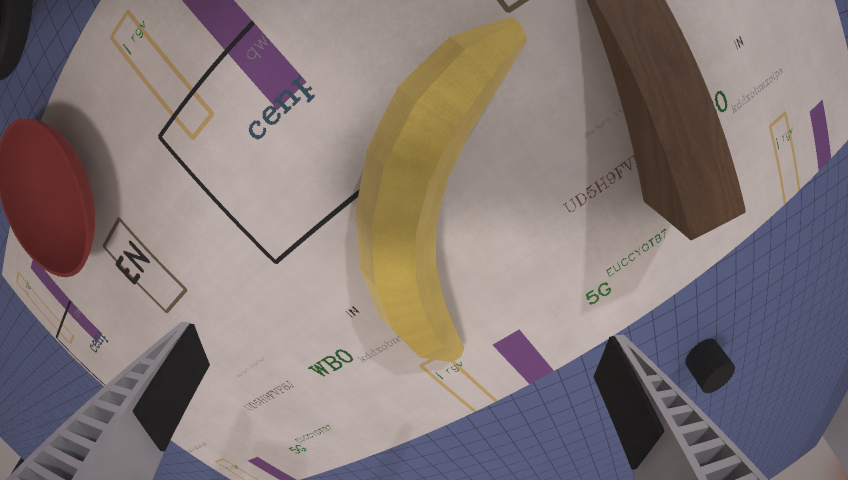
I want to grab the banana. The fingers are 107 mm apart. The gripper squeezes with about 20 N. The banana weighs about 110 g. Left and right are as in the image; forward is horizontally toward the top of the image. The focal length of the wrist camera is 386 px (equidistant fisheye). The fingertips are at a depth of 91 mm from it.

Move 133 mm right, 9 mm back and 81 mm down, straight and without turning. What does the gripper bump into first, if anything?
Nothing

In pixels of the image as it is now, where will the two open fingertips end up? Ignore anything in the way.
(583, 239) and (739, 244)

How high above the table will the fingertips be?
19 mm
